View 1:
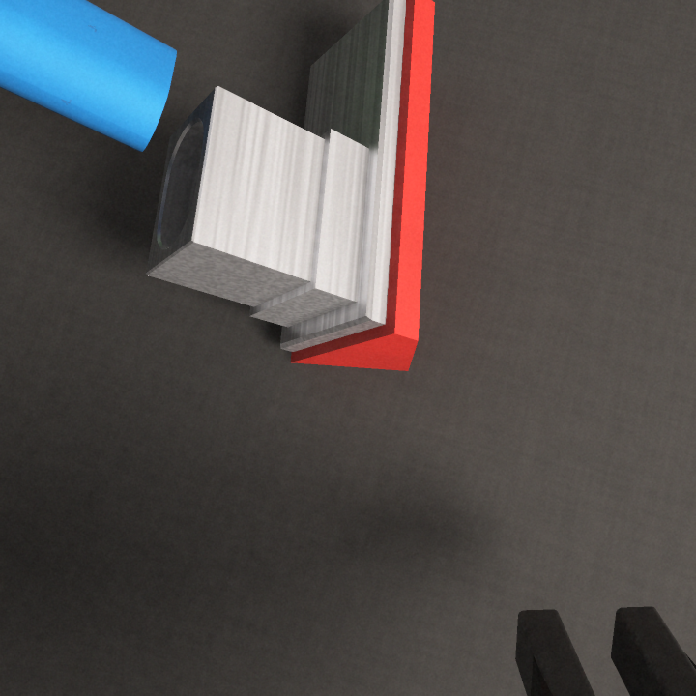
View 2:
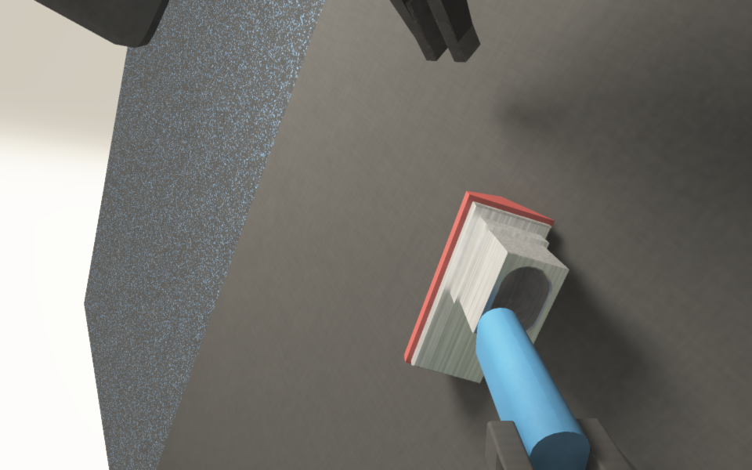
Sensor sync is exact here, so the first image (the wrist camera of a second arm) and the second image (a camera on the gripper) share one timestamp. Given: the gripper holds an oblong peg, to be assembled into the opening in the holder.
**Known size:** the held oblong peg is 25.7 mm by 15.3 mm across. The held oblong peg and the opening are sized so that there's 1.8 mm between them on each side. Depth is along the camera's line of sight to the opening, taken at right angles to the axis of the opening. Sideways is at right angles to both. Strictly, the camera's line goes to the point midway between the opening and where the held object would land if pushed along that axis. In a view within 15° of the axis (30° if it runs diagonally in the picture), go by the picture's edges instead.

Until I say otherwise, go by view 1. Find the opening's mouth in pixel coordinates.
[179, 183]
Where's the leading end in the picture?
[158, 100]
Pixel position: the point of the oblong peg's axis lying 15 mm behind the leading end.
[84, 62]
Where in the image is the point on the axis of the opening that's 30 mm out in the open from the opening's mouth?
[31, 125]
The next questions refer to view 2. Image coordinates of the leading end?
[497, 337]
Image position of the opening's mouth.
[520, 302]
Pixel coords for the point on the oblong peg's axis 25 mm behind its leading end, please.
[519, 385]
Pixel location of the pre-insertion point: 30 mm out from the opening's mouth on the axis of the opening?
[548, 344]
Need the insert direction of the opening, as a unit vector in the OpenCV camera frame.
[0.00, -0.32, 0.95]
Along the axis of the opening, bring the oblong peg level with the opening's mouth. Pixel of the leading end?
[490, 324]
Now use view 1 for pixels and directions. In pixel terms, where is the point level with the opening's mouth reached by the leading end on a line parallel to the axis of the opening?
[201, 120]
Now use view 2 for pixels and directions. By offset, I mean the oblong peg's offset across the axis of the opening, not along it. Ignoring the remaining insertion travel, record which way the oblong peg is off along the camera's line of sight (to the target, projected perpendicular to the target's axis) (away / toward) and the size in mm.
Away, 3 mm
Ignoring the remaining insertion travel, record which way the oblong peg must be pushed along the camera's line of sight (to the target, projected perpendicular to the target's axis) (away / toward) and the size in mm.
Toward, 3 mm
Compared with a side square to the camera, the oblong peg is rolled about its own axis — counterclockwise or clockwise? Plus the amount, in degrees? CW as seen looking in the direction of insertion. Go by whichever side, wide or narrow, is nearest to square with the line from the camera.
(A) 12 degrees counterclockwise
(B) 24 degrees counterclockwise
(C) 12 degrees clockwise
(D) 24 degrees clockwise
D
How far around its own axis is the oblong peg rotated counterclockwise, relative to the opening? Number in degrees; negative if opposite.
+19
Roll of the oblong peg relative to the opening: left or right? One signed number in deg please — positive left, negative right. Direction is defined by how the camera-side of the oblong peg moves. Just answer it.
+19
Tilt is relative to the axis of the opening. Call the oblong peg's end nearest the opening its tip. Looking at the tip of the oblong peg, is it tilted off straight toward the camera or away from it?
Toward
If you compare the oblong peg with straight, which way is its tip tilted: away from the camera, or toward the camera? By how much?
Toward the camera, 6 degrees
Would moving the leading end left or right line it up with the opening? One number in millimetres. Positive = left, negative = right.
-14
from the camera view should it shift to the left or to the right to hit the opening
to the right
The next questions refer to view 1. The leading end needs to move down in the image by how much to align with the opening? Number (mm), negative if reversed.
+14
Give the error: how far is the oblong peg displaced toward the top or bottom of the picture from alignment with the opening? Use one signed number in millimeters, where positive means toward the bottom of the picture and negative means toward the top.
-14 mm
